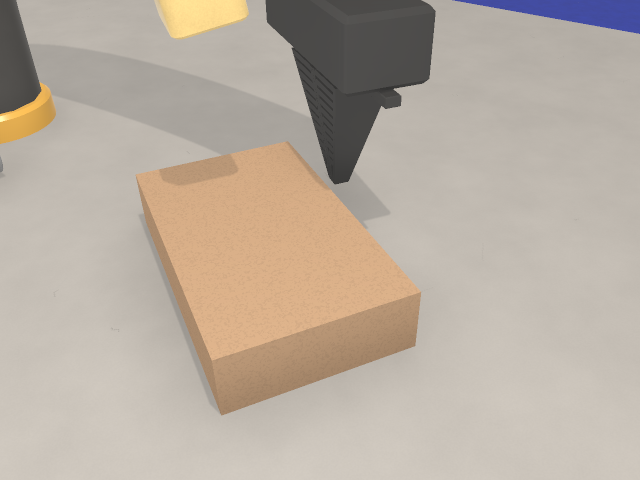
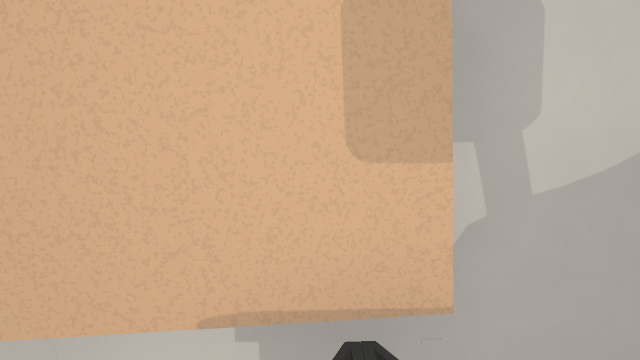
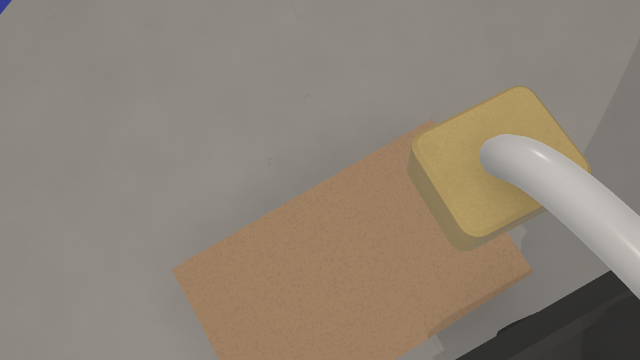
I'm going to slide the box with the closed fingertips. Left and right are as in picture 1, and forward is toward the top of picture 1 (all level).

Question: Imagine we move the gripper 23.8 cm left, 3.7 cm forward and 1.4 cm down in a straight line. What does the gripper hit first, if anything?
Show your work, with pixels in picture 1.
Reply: Path of the gripper's tip: [338, 179] to [0, 174]
Height above the table: 1.1 cm to -0.3 cm
After 1.9 cm, a finger hits the box at [302, 157].
Answer: The box
